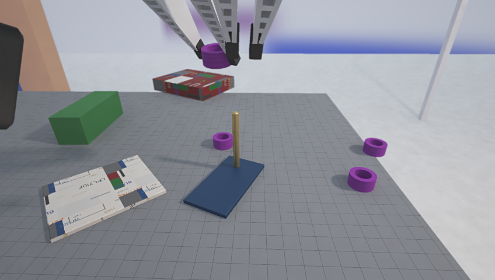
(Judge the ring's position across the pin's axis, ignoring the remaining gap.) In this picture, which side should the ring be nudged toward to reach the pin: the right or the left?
It should be nudged toward the right.
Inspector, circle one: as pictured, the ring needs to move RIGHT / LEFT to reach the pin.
Right
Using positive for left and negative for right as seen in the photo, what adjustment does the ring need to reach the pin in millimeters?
-13.9 mm
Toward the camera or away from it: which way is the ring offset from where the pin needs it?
Toward
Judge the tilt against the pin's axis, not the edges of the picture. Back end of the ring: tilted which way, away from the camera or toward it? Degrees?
Toward the camera, 10°
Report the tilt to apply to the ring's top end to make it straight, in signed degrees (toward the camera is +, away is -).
-10°
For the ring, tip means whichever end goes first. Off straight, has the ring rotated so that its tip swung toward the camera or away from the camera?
Away from the camera
